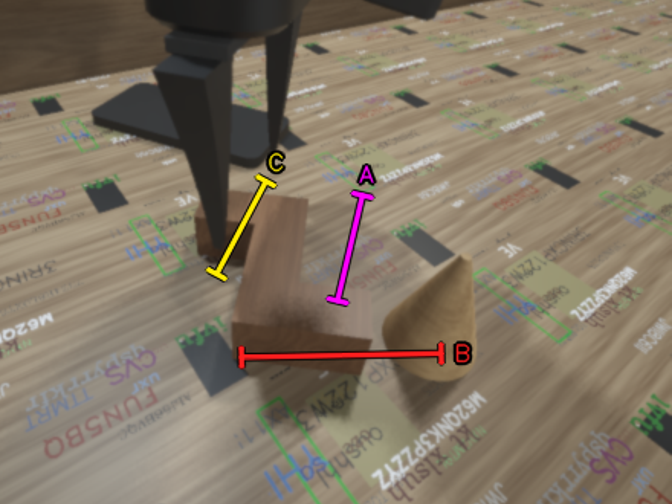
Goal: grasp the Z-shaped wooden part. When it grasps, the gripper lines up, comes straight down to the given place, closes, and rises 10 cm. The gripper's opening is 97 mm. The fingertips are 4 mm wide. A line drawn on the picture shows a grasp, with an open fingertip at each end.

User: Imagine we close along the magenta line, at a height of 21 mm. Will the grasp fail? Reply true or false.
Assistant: true
